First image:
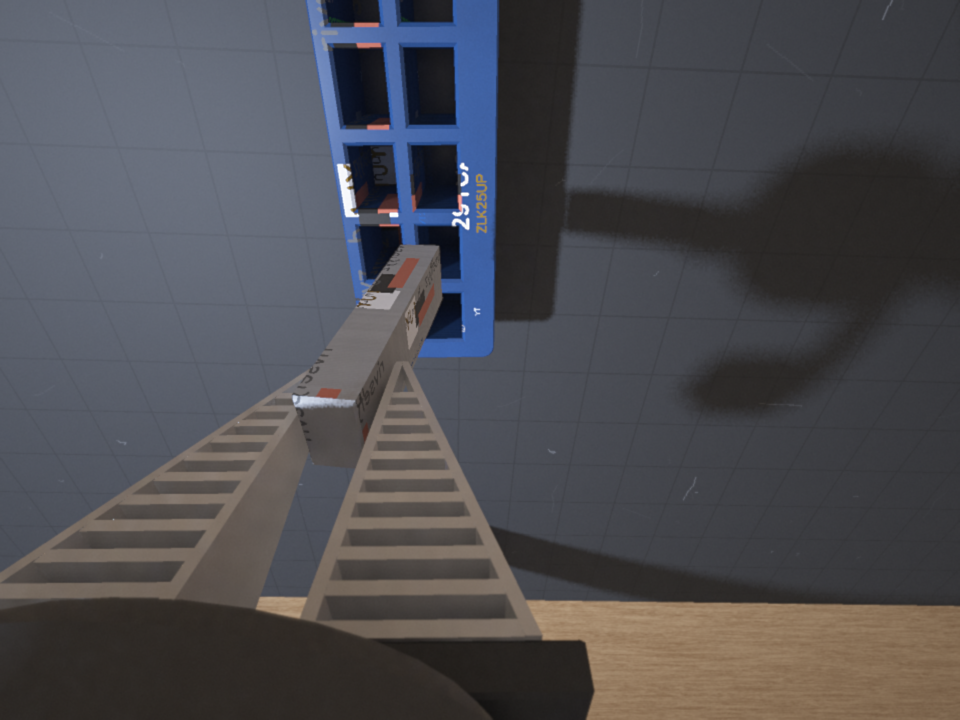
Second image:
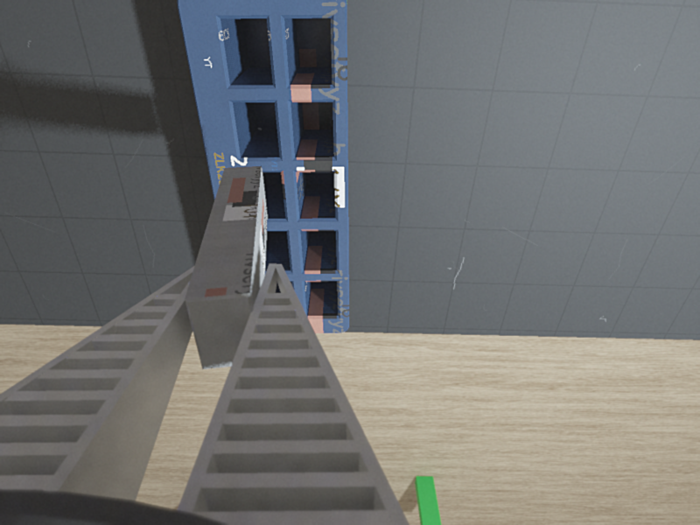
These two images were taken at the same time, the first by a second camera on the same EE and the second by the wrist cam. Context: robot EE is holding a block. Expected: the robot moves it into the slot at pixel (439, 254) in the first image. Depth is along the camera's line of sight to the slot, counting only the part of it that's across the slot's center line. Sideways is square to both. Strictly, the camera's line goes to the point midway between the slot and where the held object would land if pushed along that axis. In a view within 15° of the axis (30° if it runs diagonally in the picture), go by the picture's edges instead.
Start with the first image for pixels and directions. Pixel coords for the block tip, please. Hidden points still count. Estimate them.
(422, 271)

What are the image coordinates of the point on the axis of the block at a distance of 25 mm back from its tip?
(405, 303)

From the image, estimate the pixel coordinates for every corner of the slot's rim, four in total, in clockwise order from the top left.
(416, 226), (459, 226), (460, 280), (421, 280)

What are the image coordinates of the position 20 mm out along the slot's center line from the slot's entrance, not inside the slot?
(436, 270)

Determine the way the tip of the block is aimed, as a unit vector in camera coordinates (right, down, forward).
[0.13, -0.57, 0.81]

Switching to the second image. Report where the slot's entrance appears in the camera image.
(256, 131)

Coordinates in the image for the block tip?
(246, 192)

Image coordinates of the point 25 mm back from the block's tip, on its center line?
(242, 219)

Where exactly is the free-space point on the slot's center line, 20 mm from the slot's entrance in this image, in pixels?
(248, 145)

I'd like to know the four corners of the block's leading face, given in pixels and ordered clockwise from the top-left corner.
(226, 168), (260, 167), (265, 213), (233, 215)

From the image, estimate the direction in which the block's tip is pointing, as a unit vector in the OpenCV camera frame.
[-0.14, -0.51, 0.85]

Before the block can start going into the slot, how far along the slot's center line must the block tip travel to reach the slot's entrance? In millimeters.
45.9 mm

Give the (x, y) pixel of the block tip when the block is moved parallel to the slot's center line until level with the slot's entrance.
(264, 152)

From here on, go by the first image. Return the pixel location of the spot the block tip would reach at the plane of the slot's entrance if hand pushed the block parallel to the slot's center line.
(432, 232)

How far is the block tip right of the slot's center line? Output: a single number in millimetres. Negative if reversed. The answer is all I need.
-5.3

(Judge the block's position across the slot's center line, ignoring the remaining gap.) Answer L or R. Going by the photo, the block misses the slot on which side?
L

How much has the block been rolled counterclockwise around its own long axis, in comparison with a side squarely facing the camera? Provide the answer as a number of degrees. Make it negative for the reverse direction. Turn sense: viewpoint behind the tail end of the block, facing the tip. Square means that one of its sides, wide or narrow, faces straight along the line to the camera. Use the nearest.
30

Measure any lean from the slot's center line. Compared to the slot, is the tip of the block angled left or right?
Right.

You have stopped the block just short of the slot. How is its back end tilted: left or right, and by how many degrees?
Left, 7°

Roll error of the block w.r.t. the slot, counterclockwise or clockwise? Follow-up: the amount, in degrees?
0 degrees

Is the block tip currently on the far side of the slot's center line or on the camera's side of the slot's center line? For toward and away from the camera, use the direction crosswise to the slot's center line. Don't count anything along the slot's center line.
Camera's side

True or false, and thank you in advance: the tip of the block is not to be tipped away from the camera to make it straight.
False

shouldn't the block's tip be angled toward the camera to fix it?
no

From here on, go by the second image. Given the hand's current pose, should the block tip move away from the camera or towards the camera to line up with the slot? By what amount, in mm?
7.2 mm towards

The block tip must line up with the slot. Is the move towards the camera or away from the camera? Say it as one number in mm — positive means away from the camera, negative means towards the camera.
-7.2
